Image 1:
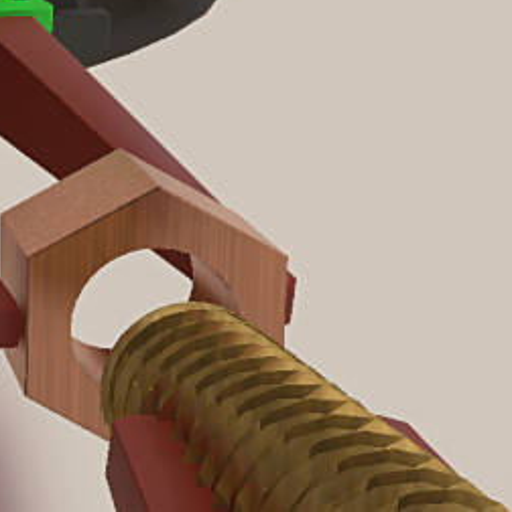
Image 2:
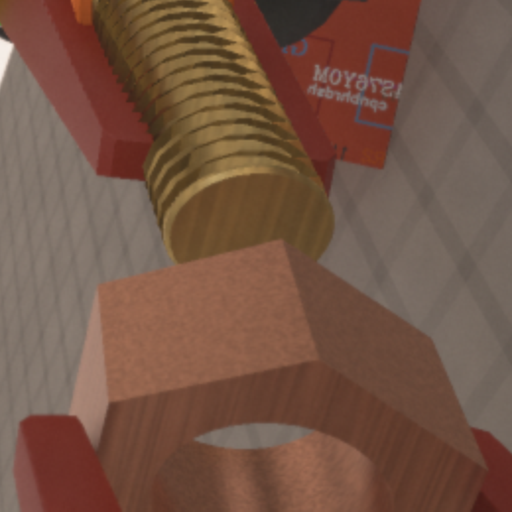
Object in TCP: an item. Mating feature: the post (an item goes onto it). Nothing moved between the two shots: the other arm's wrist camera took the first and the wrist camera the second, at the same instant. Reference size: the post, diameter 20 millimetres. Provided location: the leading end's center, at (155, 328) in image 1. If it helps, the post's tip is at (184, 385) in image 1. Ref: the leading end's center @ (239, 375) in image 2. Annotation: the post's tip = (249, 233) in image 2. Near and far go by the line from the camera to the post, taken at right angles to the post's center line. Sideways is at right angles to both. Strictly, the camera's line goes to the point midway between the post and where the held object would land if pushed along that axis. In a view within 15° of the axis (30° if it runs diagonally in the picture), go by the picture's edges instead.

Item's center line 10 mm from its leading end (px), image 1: (131, 297)
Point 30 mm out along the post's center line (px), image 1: (81, 291)
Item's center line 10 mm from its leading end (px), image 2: (256, 449)
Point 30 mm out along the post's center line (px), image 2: (333, 437)
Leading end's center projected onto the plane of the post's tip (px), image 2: (193, 241)
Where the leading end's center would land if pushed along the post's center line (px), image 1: (239, 400)

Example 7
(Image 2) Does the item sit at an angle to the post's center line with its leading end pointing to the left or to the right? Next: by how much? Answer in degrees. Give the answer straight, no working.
Right, 4.4°

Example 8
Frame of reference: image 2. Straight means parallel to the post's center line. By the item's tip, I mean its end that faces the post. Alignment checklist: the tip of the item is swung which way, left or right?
right

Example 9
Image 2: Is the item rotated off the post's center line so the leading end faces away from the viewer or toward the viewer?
Away
